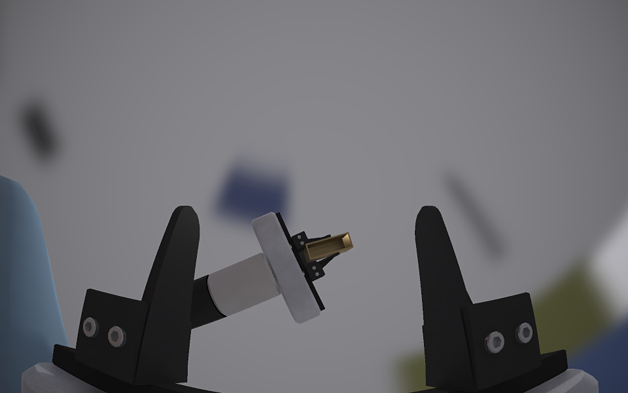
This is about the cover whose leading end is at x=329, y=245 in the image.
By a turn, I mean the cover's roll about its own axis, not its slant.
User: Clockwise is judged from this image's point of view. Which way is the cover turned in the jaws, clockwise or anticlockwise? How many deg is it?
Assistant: 8.5 degrees clockwise
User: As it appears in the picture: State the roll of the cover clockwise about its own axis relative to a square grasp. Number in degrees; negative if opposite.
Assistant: 8.5
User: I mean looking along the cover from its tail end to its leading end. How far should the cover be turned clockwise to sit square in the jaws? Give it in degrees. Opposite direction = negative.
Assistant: 8.5
